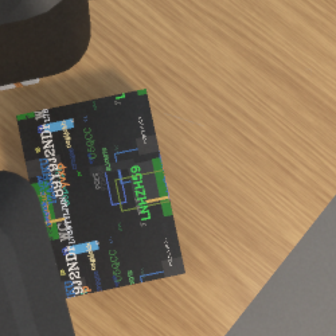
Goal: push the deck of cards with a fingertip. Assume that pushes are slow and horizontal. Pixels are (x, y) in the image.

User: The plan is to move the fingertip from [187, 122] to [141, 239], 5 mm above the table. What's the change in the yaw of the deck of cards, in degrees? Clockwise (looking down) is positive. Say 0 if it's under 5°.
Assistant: 21
